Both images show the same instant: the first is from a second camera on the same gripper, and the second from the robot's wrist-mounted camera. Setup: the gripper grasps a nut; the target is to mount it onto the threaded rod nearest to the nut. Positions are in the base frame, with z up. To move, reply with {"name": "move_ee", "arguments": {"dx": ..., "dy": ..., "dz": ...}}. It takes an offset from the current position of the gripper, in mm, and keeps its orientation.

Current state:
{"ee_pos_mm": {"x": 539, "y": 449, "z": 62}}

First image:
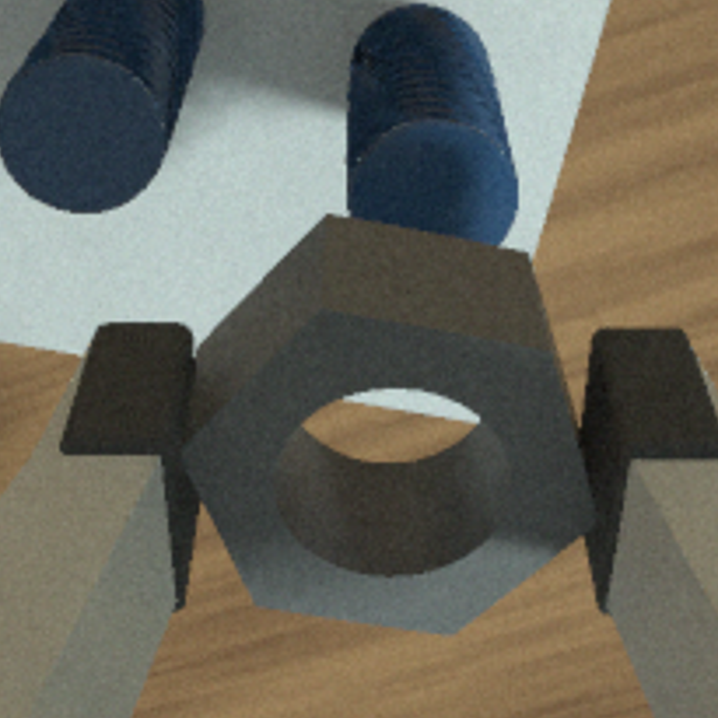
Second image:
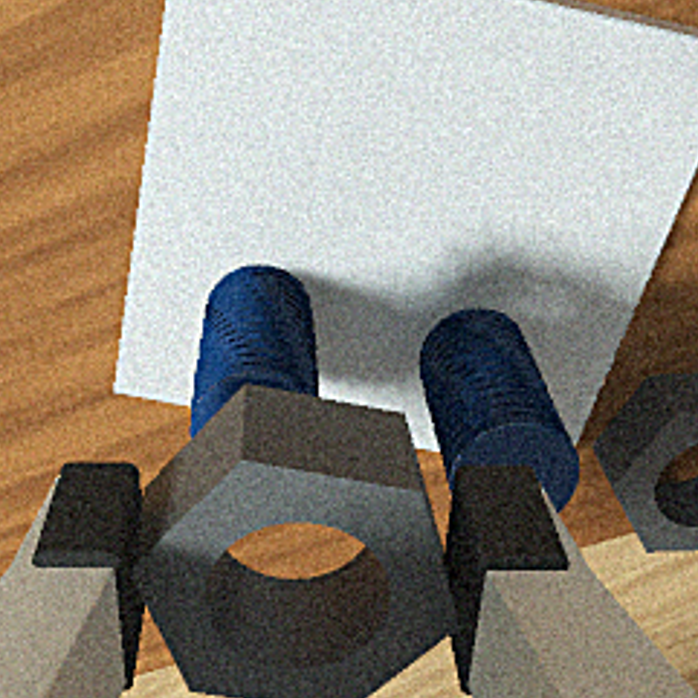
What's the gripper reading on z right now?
62 mm

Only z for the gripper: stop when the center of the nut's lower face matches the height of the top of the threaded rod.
{"name": "move_ee", "arguments": {"dx": 0, "dy": 0, "dz": -28}}

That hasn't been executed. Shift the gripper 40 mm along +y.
{"name": "move_ee", "arguments": {"dx": 0, "dy": 40, "dz": 0}}
